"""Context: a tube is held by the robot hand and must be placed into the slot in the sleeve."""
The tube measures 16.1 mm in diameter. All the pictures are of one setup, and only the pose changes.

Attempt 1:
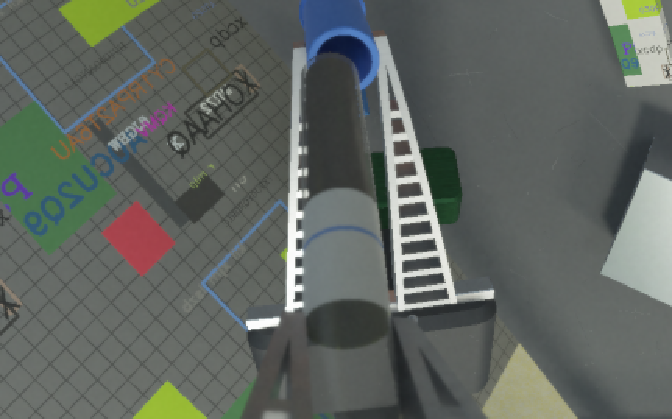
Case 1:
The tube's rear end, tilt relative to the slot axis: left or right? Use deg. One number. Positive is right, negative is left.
-2

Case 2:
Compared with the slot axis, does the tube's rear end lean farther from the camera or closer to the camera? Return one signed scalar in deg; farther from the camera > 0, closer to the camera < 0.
+9

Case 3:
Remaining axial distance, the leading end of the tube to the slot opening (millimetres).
14.4 mm

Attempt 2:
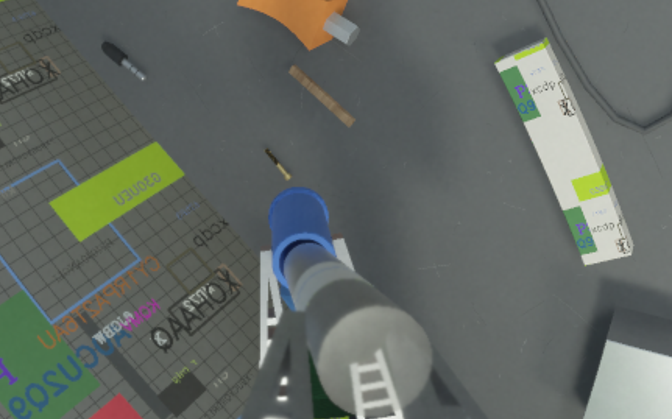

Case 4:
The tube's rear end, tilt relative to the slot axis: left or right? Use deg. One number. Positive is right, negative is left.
+4

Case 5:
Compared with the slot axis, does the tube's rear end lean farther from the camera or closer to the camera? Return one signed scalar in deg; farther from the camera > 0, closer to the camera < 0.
-15

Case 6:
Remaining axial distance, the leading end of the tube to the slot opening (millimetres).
15.3 mm

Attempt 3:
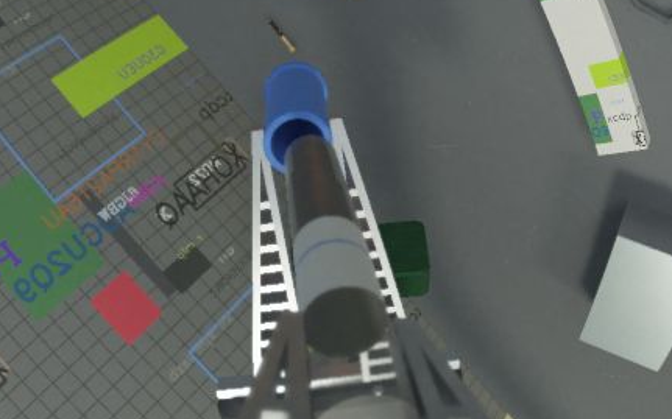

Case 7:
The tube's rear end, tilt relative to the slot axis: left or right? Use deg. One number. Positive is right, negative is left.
+3

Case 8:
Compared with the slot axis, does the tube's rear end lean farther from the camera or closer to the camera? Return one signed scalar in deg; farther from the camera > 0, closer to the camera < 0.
-3

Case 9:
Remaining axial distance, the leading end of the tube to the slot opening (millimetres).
10.6 mm

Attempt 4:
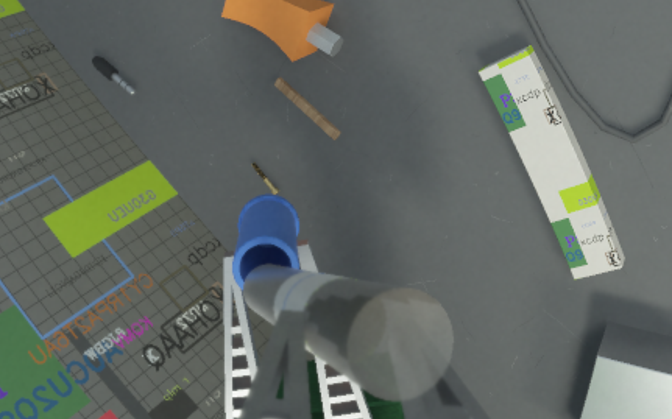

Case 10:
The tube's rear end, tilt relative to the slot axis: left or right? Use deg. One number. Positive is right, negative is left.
+10

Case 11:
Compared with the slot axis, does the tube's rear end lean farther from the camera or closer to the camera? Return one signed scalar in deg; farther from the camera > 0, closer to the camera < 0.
-18

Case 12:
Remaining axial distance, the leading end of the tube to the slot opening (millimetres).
12.4 mm
